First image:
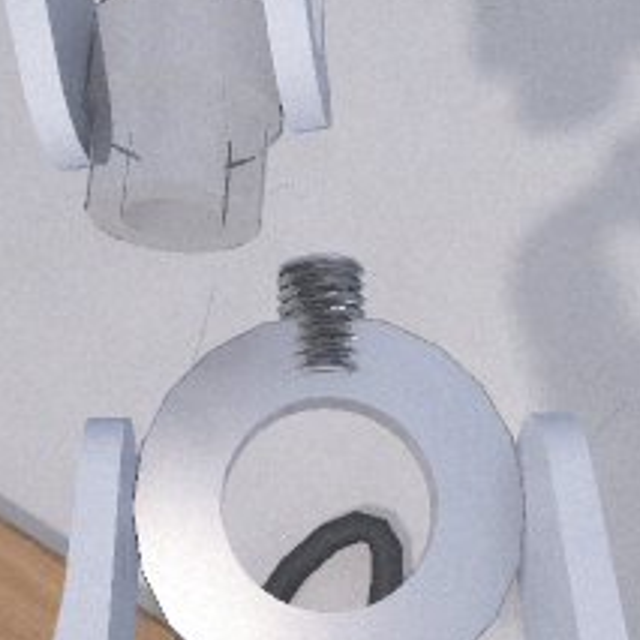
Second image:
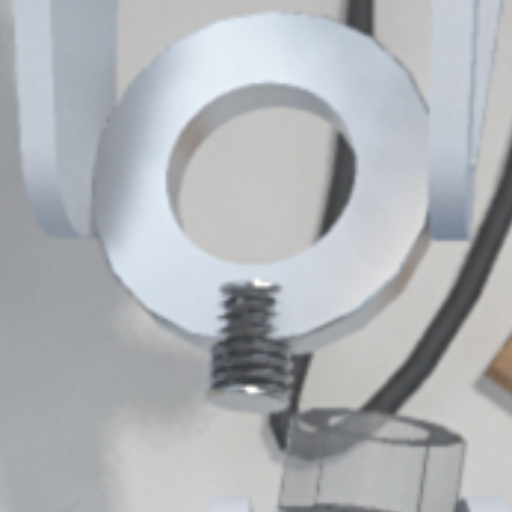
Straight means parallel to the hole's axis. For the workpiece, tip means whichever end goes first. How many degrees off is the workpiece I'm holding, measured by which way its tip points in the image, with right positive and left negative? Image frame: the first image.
-6°

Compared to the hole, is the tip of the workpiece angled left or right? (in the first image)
Left.

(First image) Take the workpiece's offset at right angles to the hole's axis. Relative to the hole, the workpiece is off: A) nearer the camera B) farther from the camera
B

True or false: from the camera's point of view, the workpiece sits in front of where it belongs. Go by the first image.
False

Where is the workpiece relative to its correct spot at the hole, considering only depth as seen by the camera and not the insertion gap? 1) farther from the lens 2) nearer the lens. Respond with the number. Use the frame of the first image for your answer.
1

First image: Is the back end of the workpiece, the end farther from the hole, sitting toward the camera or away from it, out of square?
Away from it

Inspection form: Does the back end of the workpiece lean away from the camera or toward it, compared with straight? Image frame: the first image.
The back end leans 2° away from the camera.

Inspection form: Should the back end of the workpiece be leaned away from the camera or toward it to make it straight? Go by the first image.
The back end should be leaned 2° toward the camera.

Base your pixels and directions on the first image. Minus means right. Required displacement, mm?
16 mm

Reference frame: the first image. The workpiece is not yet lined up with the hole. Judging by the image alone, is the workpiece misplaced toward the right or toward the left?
Toward the right

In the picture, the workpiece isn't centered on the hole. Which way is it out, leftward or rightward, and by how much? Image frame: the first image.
Rightward, 16 mm
